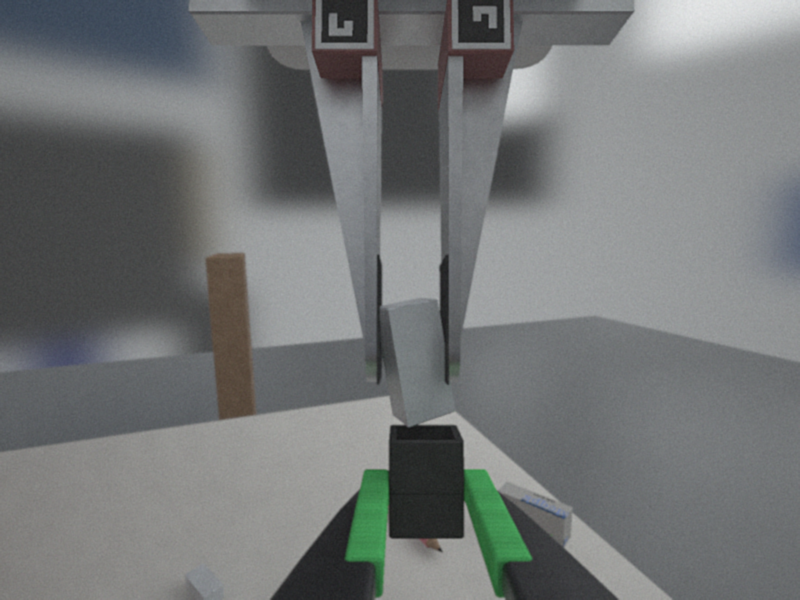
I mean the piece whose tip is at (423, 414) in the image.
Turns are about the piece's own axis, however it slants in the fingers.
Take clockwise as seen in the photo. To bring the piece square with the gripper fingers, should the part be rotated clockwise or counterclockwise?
clockwise
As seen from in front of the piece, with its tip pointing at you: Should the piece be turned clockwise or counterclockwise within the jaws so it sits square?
counterclockwise
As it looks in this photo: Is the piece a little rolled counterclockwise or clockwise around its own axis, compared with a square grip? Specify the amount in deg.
counterclockwise, 23 degrees
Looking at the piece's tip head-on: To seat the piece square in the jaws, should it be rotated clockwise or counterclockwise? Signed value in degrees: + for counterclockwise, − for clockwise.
+23
